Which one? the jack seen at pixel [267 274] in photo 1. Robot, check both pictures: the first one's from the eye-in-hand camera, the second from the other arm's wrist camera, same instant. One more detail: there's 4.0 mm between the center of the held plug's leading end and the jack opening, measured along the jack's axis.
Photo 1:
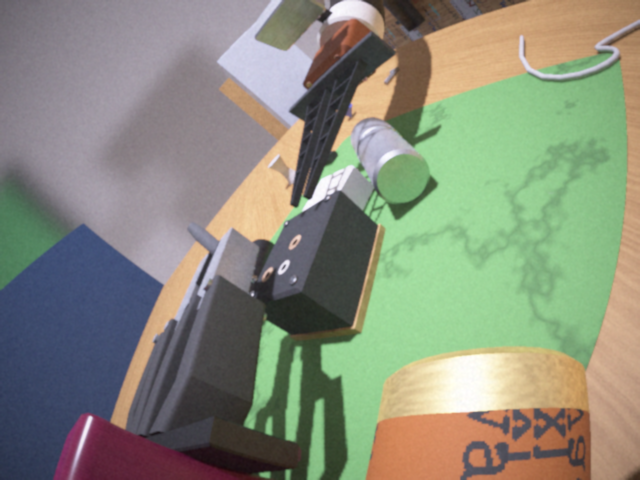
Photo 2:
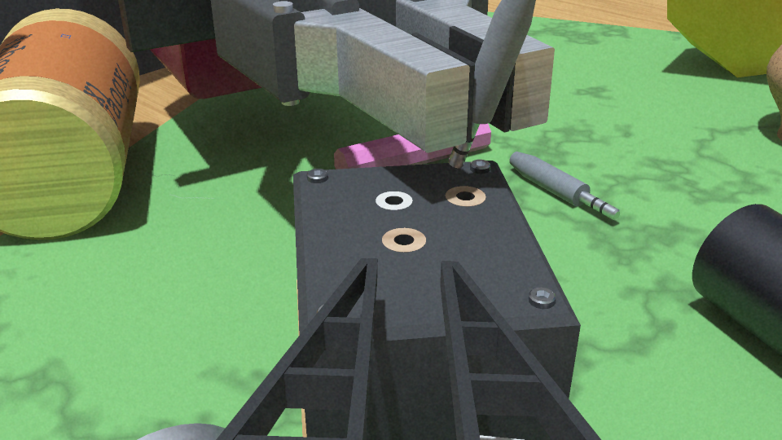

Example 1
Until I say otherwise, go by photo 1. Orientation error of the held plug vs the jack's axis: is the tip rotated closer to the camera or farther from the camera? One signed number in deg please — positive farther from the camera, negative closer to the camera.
-17
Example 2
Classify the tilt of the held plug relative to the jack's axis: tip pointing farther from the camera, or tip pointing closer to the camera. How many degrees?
17 deg closer
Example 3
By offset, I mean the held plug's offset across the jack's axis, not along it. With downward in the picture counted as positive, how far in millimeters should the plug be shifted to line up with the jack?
-5.9 mm
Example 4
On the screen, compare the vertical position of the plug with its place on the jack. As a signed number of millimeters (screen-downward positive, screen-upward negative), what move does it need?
-5.9 mm
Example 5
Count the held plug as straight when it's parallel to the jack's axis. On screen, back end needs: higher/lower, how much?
Lower, 4°
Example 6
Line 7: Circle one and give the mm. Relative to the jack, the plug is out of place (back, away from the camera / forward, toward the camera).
Forward, toward the camera, 4.2 mm
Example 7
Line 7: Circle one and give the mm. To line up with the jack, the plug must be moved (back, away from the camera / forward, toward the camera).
Back, away from the camera, 4.2 mm
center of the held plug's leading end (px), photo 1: [256, 281]
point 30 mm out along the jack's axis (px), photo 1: [219, 240]
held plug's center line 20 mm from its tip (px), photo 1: [225, 256]
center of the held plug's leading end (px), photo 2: [455, 164]
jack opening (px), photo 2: [465, 196]
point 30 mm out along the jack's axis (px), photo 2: [473, 64]
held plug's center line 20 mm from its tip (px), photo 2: [484, 89]
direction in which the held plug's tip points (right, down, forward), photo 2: [-0.25, 0.73, 0.64]
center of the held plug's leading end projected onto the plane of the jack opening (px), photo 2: [454, 180]
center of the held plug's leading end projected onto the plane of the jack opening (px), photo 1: [263, 285]
